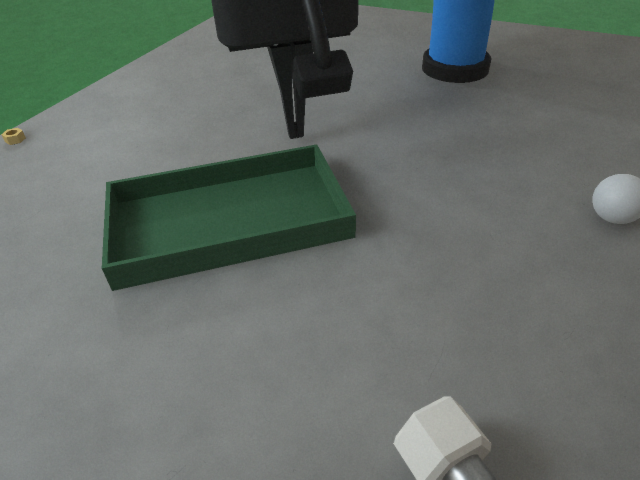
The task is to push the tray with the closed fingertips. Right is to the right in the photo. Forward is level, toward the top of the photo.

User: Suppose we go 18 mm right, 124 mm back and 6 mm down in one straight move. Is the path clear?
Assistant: No
